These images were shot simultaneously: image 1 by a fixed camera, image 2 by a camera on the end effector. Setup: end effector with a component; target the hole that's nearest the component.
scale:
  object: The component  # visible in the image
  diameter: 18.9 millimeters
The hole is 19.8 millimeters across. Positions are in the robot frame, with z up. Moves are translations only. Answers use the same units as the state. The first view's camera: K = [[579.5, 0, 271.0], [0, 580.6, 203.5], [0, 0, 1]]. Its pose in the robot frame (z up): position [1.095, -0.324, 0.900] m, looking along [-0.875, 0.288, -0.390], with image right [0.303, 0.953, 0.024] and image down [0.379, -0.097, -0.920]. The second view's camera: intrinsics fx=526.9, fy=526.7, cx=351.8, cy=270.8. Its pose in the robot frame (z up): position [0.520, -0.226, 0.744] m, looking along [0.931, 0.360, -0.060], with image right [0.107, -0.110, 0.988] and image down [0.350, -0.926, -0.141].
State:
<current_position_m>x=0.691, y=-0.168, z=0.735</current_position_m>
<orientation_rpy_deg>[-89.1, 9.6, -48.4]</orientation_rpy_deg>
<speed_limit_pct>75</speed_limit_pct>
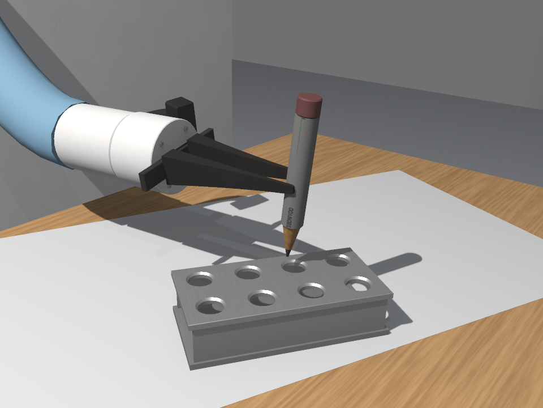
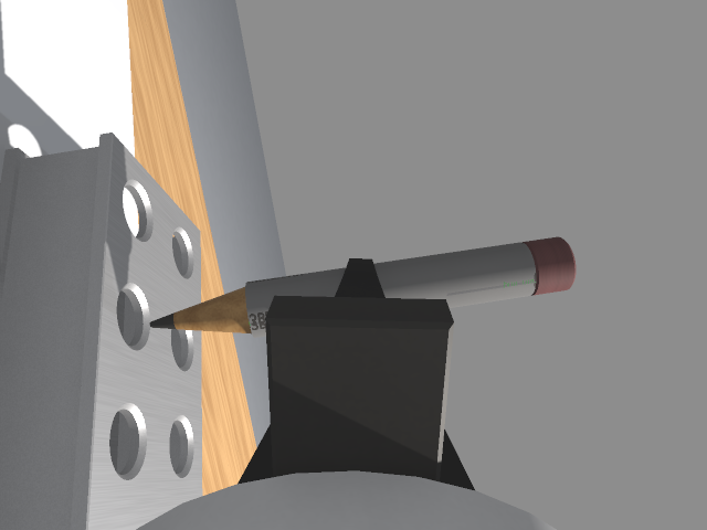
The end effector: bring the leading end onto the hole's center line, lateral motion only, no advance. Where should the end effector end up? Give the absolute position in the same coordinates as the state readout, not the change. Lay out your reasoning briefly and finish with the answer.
Now at x=0.691, y=-0.168, z=0.735
Move by x=0.004, y=0.005, z=0.000
x: 0.691 + 0.004 = 0.695
y: -0.168 + 0.005 = -0.163
z: 0.735 + 0.000 = 0.735
Final answer: x=0.695, y=-0.163, z=0.735

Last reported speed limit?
75%

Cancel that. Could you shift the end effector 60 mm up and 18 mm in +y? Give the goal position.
x=0.691, y=-0.150, z=0.795
